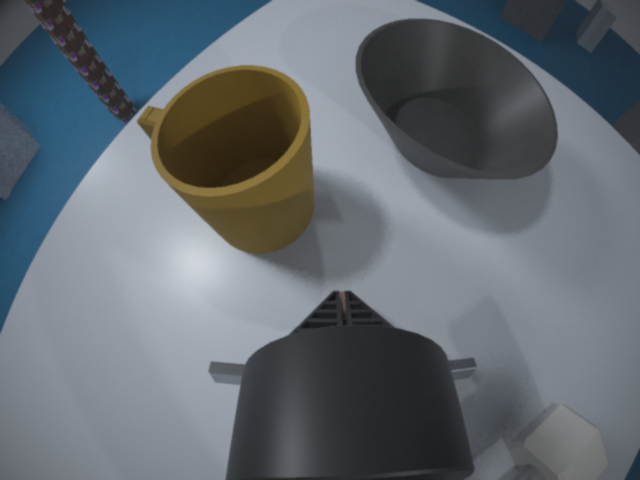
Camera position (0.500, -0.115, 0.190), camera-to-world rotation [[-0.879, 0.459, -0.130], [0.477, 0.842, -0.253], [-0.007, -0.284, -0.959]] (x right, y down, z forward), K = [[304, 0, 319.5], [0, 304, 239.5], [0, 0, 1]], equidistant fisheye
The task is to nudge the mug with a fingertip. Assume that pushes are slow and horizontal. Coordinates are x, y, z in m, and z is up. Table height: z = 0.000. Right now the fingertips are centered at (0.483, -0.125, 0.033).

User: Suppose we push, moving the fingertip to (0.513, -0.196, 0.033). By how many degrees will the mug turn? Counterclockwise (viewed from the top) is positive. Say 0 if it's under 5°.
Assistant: -20
